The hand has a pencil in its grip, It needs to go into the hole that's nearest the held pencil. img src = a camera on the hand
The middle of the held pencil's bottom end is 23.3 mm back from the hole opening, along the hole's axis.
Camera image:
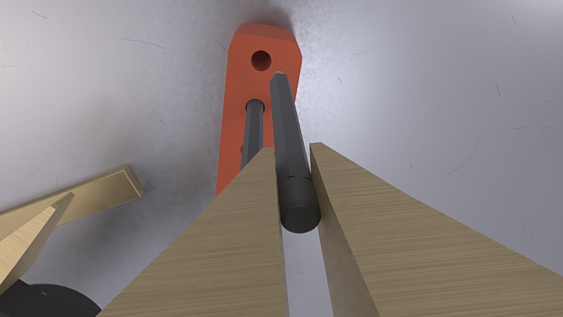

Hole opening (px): (261, 60)
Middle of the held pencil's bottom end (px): (277, 70)
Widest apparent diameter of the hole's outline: 21 px
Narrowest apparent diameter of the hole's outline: 20 px
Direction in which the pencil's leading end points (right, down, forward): [-0.07, -0.50, 0.86]
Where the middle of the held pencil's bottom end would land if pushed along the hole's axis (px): (276, 58)

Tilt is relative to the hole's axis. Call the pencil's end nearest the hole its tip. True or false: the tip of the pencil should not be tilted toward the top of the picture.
True

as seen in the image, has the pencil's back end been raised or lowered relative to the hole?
it's been lowered.

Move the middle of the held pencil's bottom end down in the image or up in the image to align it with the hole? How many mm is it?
Down, 1 mm

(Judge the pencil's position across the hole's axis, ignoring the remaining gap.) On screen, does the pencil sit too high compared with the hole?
Yes
